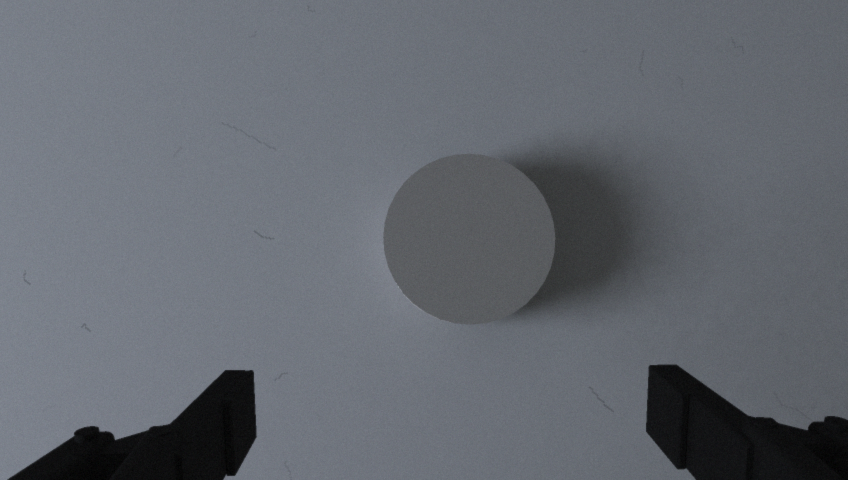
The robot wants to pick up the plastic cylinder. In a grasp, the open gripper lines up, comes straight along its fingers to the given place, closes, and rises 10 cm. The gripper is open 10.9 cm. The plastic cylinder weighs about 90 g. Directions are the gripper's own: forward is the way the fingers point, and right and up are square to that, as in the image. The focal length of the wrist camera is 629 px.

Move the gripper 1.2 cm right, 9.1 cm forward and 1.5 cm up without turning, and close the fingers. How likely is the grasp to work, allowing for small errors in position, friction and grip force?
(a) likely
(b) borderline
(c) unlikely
a

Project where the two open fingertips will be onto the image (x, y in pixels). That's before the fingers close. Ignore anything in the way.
[336, 282] and [595, 280]

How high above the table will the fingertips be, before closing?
1.3 cm

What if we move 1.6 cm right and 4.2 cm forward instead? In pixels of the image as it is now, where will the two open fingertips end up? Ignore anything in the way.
[331, 354] and [646, 350]

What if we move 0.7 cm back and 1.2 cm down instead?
[251, 455] and [654, 450]
